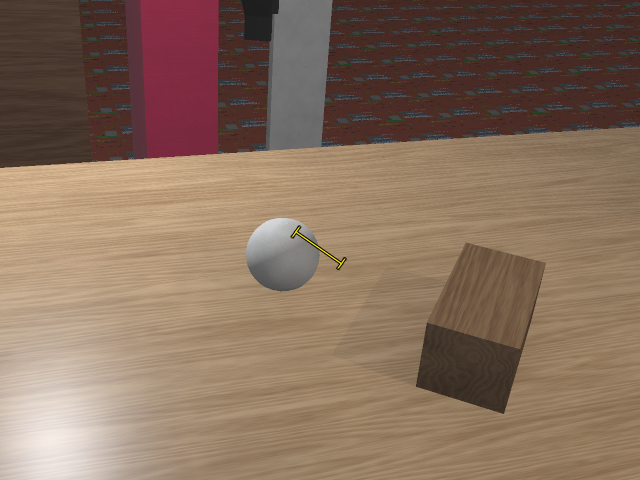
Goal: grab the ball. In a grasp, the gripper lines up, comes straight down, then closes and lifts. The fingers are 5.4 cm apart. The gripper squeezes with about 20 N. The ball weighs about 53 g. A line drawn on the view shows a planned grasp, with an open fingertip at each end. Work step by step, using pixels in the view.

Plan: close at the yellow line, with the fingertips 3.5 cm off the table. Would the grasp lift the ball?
Open fingertips: [295, 231] and [341, 263]
Way in: a finger hits the ball at [288, 219].
Answer: No.
